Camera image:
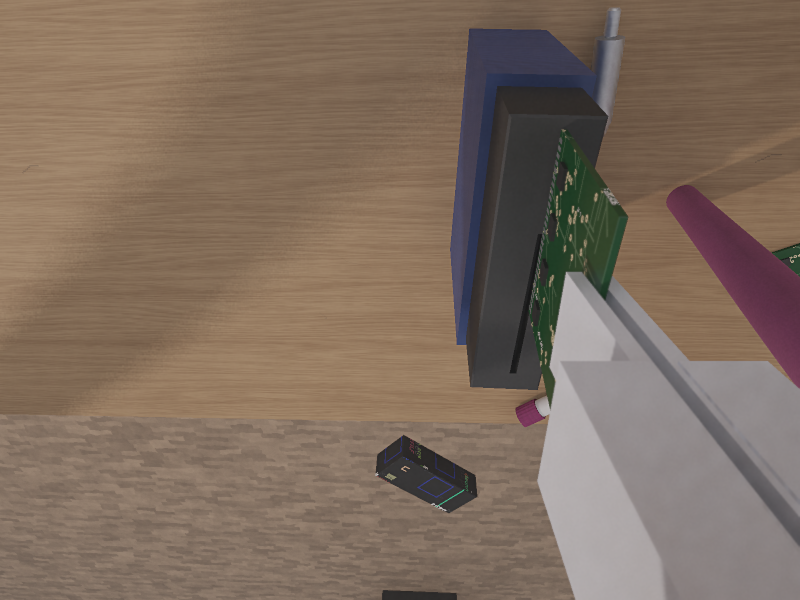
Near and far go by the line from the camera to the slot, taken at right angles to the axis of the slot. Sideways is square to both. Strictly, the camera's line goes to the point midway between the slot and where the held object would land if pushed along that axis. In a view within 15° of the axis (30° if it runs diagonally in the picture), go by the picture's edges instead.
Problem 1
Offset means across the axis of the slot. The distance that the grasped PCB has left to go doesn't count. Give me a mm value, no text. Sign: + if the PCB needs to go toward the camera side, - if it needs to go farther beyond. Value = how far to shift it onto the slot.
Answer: -29.5
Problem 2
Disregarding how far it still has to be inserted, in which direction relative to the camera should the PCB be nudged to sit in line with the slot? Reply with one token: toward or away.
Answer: away
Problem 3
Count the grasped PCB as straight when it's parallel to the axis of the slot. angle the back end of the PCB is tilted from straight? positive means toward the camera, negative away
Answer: +4°
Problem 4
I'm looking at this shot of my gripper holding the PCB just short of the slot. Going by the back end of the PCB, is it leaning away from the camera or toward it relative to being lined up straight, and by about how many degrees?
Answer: Toward the camera, 4°
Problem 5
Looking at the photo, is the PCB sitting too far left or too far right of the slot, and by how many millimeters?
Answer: Too far right, 13.0 mm
